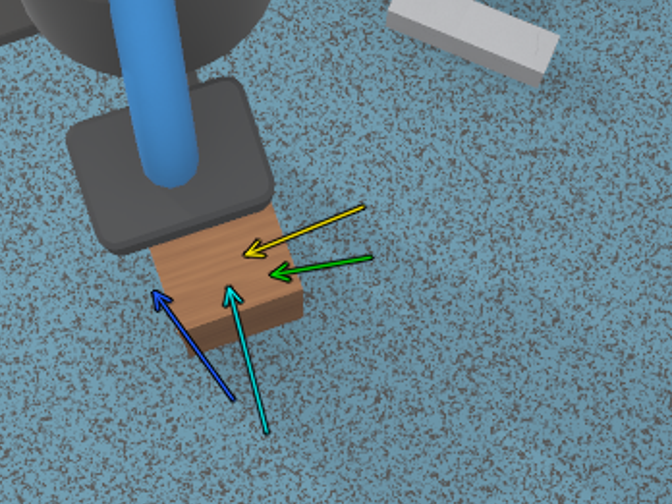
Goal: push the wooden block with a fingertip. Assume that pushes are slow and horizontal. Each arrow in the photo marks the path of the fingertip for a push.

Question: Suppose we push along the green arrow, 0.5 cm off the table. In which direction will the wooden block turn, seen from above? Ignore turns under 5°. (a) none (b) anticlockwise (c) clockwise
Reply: a
